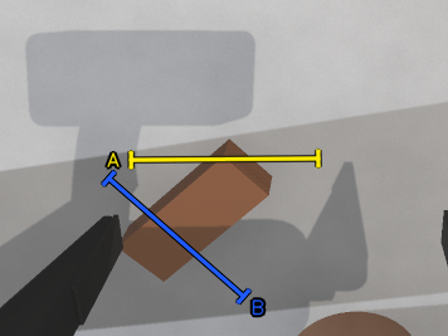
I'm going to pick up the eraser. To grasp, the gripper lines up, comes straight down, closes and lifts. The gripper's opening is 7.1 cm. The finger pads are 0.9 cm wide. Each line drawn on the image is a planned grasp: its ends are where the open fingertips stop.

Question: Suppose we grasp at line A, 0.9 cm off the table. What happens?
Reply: A finger catches its edge, and pushes it aside.
